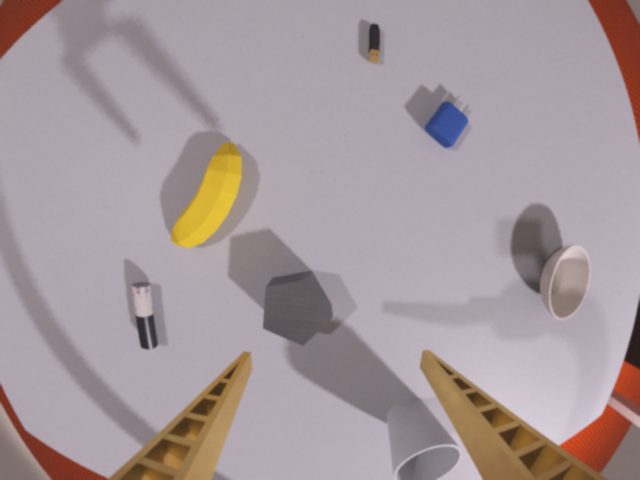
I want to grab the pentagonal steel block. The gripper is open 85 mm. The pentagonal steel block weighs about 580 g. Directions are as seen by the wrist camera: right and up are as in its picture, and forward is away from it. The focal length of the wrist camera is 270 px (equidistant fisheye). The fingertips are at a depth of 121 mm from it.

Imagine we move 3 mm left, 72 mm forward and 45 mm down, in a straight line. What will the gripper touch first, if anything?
Nothing

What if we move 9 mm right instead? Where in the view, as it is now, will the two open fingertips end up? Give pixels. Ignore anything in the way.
(268, 361) and (436, 357)

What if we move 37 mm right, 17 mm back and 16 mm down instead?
(326, 409) and (491, 388)

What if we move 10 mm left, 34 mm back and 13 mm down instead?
(212, 416) and (420, 419)

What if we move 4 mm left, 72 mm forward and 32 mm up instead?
(268, 277) and (384, 278)

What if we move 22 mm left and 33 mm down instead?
(219, 408) and (375, 414)

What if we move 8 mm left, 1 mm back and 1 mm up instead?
(235, 358) and (406, 359)

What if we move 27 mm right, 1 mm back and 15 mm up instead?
(305, 335) and (470, 327)
